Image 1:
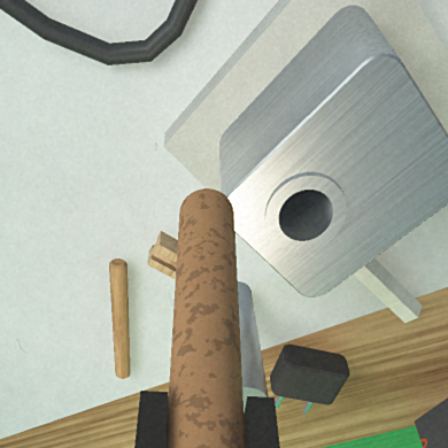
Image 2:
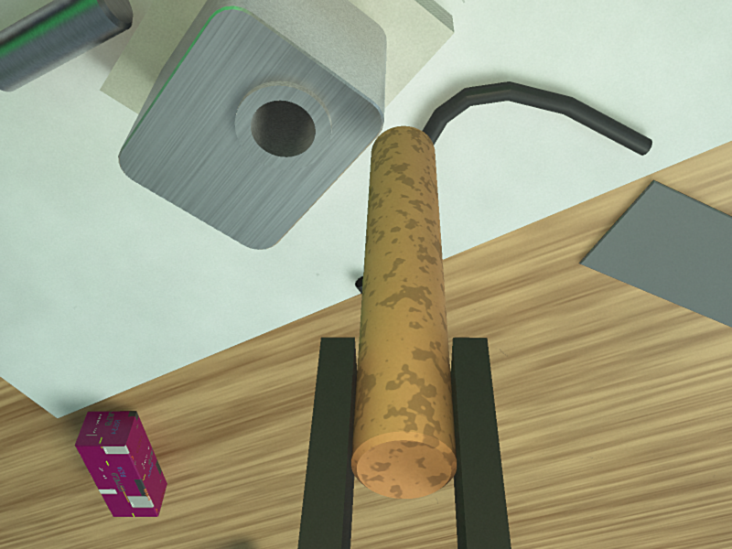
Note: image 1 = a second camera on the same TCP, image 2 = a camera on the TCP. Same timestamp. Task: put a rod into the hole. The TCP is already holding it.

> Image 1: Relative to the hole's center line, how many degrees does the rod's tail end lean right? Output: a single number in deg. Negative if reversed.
-1

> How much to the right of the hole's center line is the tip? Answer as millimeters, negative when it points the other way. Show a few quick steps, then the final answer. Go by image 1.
Tip at (206, 213), hole at (305, 216)
Gap along the axis ≈ 8.0 mm
Pushed straight in, it lands at (206, 200)
Its miss has a component of 96.4 px left
Scale that way ≈ 3.1 px/mm
Offset = 96.4 / 3.1 = 31.1 mm
So: -31.1

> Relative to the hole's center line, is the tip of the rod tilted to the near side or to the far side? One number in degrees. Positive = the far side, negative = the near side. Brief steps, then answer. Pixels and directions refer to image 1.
Tip at (206, 213)
50 mm back along its center line: (206, 320)
If it were straight, that would be at (207, 312)
The difference has a component of 8.7 px to the far side
At about 3.19 px/mm, that's 8.7 / 3.19 = 2.7 mm
Its tail end leans asin(2.7 / 50) = 3° that way, so its tip points to the near side
So: -3

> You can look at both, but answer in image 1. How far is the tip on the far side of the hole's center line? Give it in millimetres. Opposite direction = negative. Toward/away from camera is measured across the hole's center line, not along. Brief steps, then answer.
Image 1: tip at (206, 213), hole at (305, 216)
Image 2: tip at (403, 153), hole at (283, 129)
Let g be the gap along the axis, d the offset away from image 1's camera, and s the offset to the right in image 1
s ≈ -31.1 mm
In image 1 it looks -10.0 mm out along the axis: 0.49 g + 0.86 d + 0.14 s = -10.0
In image 2 it looks -1.7 mm out along the axis: 0.53 g - 0.72 d + 0.45 s = -1.7
Solving: g = 8.0 mm, d = -11.2 mm
So: -11.2
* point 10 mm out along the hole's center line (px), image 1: (309, 232)
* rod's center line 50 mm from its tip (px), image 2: (403, 268)
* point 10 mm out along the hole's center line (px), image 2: (278, 149)
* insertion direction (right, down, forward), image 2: [0.04, -0.67, 0.74]
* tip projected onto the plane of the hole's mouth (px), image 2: (403, 137)

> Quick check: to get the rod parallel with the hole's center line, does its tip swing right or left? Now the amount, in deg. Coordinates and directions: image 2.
0°
